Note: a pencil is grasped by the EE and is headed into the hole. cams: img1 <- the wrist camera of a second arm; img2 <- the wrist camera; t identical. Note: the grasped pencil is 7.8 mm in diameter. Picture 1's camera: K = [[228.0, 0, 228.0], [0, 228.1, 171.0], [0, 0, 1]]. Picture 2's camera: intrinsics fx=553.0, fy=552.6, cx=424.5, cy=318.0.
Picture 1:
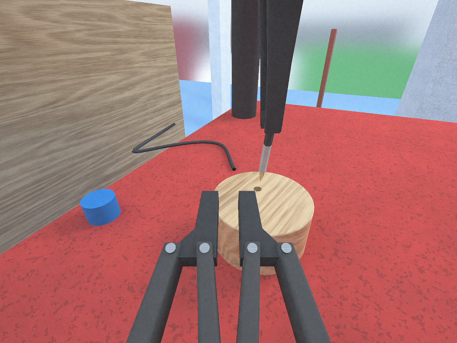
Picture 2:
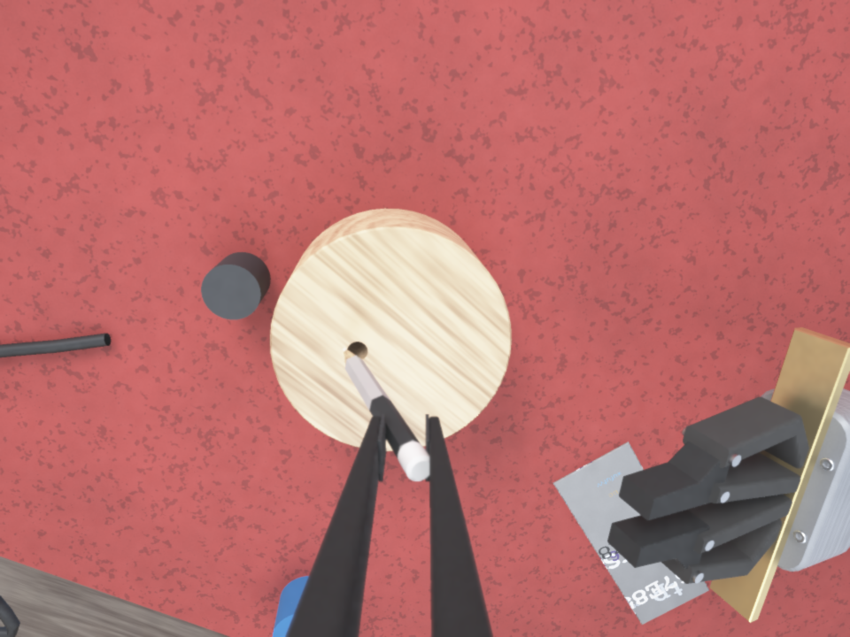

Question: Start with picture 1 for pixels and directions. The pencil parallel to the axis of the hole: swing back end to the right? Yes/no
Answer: no
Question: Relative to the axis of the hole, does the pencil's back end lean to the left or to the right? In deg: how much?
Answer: right, 4 degrees
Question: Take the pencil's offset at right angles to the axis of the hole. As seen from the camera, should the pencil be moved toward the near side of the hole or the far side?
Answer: near
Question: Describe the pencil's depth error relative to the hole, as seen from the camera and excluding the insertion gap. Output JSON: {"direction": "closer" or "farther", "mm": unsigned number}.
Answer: {"direction": "farther", "mm": 6.0}
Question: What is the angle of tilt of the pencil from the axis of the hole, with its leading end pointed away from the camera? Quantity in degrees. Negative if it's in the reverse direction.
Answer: 15
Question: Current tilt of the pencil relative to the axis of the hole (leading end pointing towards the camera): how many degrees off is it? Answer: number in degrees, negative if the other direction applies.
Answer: -15
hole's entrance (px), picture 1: (257, 188)
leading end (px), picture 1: (260, 181)
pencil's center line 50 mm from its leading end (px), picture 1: (267, 147)
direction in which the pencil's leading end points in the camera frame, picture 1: [-0.03, 0.68, 0.73]
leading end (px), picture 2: (344, 348)
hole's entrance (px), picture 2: (357, 351)
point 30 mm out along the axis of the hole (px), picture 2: (355, 381)
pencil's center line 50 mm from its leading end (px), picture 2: (377, 400)
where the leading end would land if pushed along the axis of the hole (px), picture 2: (344, 343)
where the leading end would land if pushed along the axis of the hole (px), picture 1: (259, 185)
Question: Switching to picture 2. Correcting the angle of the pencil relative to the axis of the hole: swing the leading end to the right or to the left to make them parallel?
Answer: right
